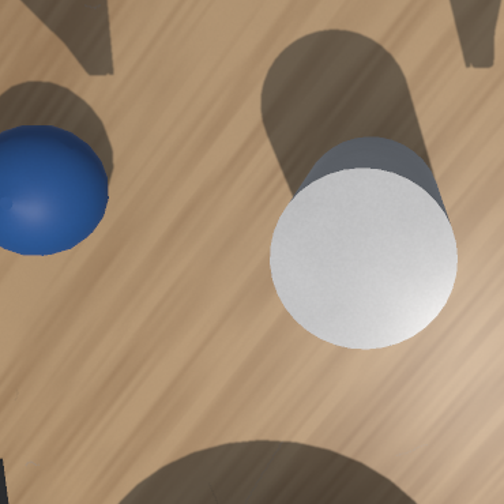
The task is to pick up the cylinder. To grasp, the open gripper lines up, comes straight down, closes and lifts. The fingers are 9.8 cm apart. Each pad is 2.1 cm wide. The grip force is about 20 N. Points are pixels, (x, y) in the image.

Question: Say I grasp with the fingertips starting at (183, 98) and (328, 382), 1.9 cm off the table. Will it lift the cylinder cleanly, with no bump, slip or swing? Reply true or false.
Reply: false
